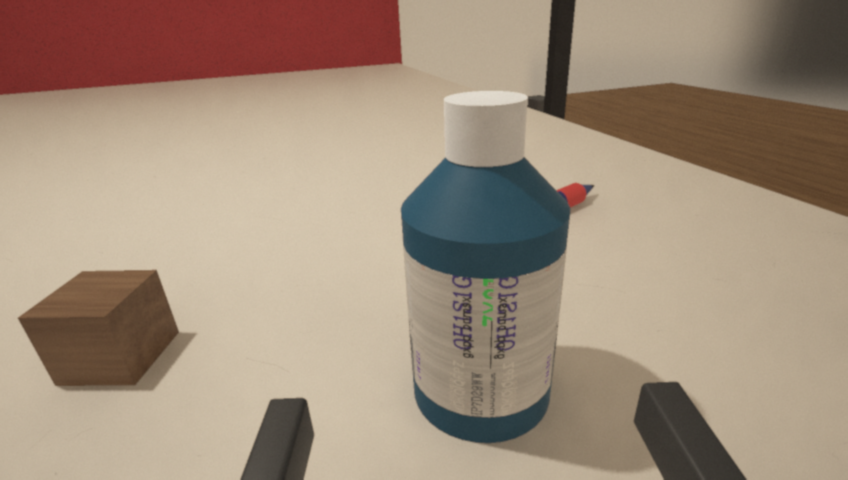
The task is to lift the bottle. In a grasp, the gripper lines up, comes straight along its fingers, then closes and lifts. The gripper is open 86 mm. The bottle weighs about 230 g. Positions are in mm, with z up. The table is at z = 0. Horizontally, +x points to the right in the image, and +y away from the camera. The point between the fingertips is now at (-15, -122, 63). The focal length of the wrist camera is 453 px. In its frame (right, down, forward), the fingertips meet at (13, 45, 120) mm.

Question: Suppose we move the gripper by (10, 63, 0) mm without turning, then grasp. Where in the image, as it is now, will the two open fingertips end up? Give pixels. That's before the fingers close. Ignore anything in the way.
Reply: (372, 286) and (594, 276)

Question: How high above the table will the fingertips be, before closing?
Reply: 64 mm

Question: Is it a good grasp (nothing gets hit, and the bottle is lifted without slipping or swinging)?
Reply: Yes.

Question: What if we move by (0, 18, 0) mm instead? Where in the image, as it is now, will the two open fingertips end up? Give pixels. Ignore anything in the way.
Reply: (324, 369) and (611, 356)

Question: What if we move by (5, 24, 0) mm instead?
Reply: (344, 355) and (620, 343)
